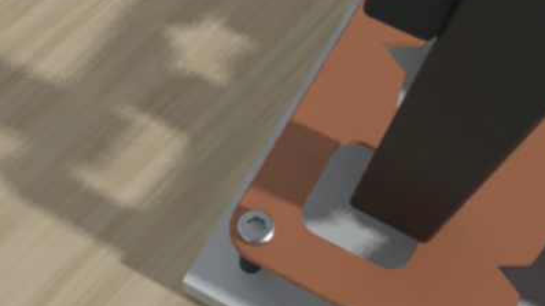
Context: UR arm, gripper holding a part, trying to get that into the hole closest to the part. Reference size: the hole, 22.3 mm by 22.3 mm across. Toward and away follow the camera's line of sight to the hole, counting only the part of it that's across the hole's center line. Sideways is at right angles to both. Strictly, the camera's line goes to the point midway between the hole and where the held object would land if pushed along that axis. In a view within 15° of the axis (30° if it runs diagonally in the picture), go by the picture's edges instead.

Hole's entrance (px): (371,202)
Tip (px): (404,190)
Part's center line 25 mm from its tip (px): (453,120)
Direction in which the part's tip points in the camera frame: [-0.05, 0.37, 0.93]
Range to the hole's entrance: 13.2 cm
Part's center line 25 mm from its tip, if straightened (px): (447,119)
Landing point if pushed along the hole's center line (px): (395,204)

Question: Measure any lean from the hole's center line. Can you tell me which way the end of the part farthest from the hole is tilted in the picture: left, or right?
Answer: Right

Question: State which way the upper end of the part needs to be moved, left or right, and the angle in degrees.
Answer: Left, 2 degrees

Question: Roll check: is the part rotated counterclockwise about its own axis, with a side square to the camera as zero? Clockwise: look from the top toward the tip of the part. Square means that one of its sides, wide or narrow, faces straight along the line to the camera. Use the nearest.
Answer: Yes
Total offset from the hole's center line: 5 mm
